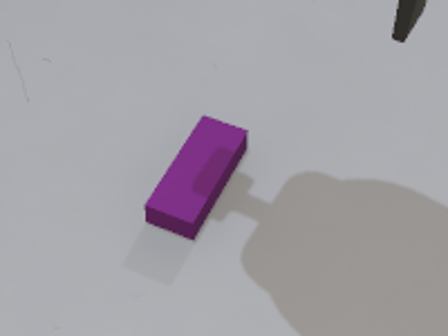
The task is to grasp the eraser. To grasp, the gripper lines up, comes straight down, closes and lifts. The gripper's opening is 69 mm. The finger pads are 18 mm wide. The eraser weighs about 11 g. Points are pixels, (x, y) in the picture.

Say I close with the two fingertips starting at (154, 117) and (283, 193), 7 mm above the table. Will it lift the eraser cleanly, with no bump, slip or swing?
Yes.
